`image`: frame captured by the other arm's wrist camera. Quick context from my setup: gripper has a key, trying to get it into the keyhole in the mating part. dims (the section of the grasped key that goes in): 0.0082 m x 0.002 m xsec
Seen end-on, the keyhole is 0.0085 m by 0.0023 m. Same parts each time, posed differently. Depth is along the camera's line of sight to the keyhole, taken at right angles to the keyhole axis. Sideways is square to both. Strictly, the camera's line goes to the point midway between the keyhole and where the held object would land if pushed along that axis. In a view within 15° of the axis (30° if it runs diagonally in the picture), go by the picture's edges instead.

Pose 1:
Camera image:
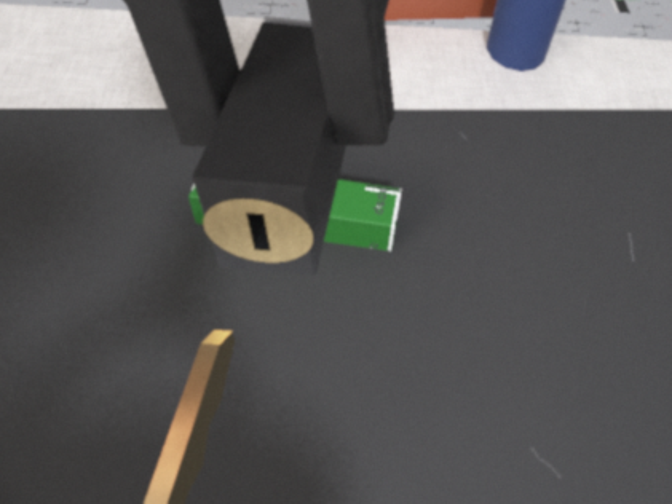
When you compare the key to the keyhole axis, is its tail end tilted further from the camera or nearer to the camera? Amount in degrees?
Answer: 0 degrees
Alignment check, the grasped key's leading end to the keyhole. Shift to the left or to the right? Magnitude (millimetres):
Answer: 0.0 mm

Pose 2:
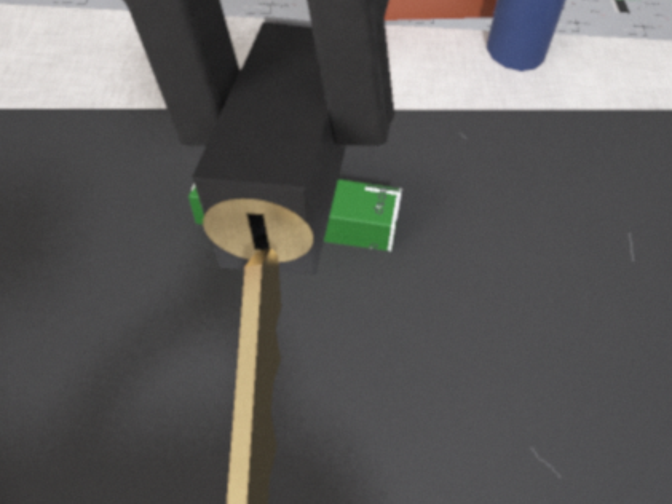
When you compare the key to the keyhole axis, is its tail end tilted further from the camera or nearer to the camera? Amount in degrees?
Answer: further, 10 degrees
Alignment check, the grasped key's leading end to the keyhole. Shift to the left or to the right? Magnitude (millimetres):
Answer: left, 1.8 mm

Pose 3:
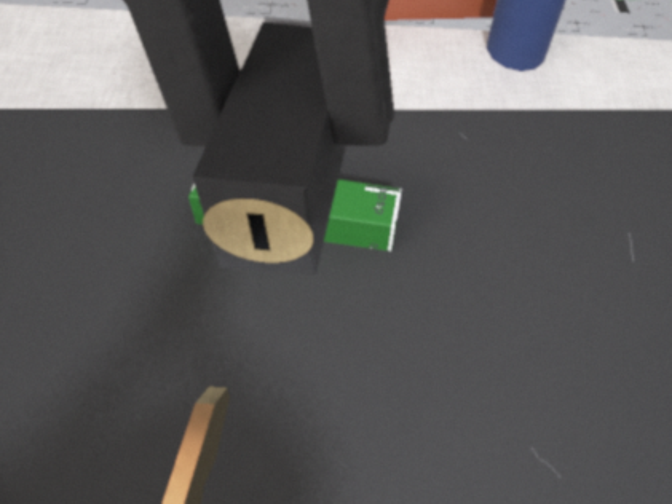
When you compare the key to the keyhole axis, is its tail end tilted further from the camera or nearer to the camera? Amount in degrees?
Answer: nearer, 1 degree
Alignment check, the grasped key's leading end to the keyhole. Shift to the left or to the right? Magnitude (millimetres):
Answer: left, 1.3 mm

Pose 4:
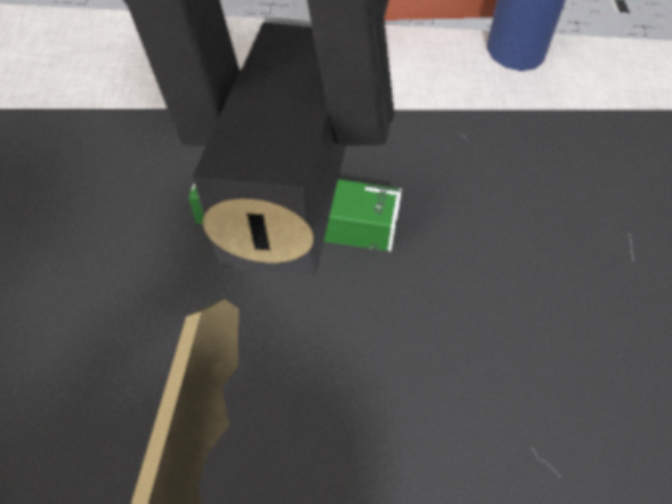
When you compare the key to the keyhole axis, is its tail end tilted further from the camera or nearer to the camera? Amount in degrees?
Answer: nearer, 3 degrees
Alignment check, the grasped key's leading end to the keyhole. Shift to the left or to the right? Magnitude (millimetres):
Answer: right, 1.1 mm

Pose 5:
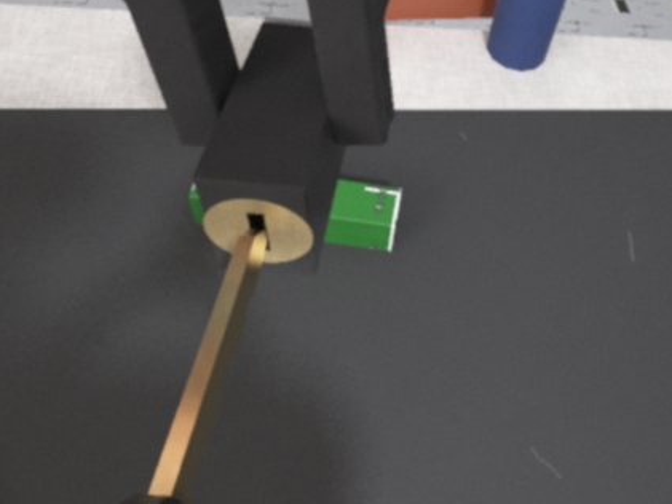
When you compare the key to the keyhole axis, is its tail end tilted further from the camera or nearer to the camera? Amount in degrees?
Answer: 0 degrees
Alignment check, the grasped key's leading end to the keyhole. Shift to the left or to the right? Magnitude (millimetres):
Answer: 0.0 mm

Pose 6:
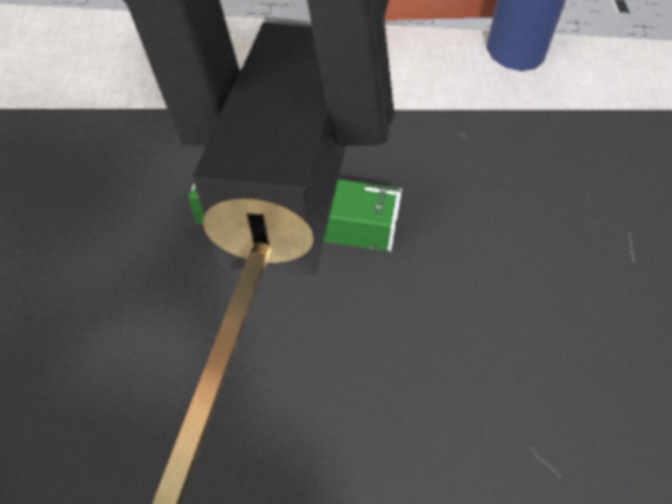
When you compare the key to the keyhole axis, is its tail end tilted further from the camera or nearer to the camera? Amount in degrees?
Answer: further, 3 degrees
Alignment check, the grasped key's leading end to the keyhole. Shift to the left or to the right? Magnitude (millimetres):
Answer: left, 1.1 mm

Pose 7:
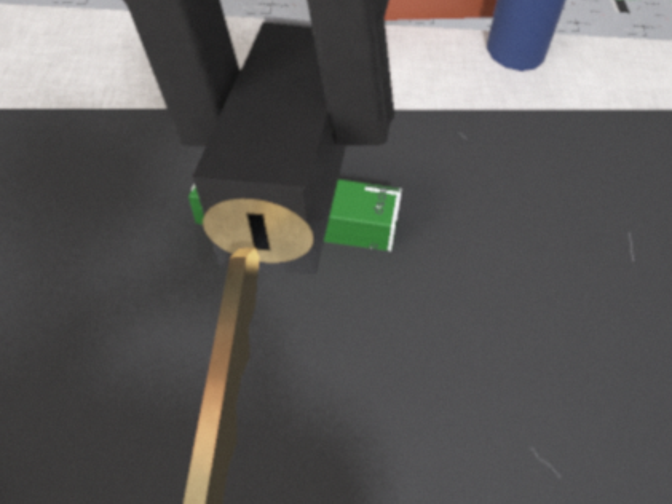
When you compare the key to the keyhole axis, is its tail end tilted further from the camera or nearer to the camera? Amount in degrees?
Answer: 0 degrees
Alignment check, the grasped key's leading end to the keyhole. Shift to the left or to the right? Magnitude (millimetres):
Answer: right, 0.3 mm
